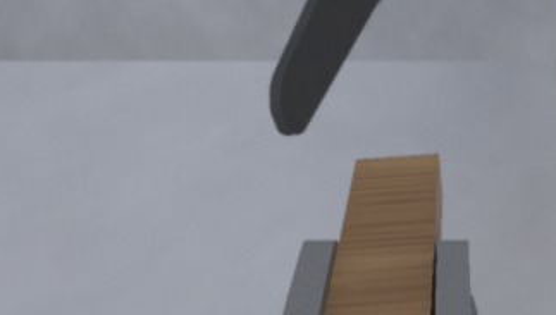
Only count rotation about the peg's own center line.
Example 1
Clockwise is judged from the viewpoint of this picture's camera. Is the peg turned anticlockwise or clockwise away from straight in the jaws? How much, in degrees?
5 degrees anticlockwise
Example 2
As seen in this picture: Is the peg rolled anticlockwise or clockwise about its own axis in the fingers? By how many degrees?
5 degrees anticlockwise
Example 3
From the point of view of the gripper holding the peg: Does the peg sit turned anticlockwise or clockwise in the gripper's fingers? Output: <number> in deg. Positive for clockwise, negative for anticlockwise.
-5
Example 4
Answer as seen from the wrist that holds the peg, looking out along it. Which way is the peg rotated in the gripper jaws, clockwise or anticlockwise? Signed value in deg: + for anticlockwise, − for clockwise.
+5
